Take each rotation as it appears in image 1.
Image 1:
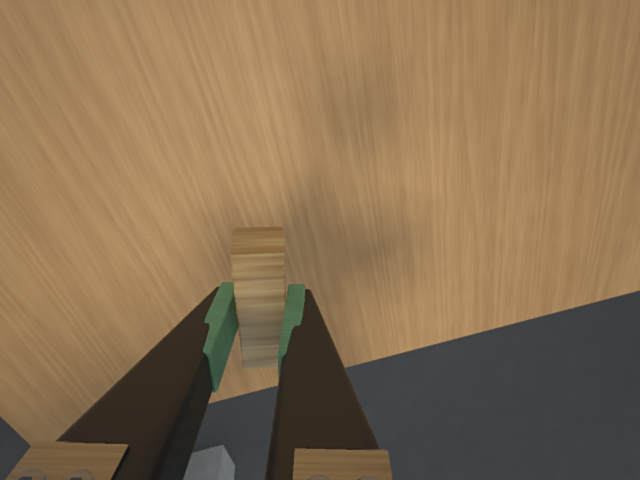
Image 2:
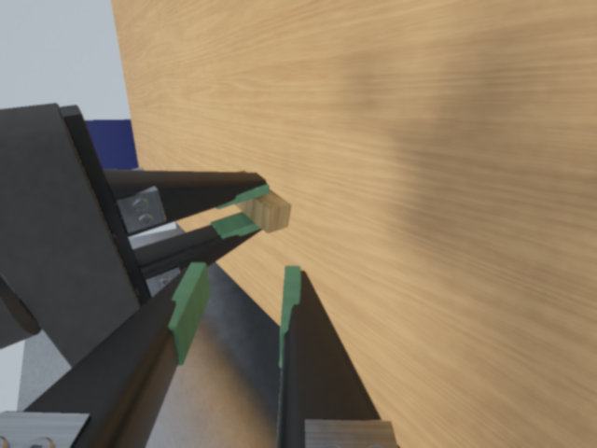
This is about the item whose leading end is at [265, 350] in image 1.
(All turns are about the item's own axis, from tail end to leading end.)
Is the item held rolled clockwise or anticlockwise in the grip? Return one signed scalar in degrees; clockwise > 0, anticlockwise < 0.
-8.0
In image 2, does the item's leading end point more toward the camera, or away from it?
toward
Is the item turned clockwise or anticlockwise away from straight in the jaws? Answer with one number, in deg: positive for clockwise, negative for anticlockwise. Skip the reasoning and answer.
-8.0
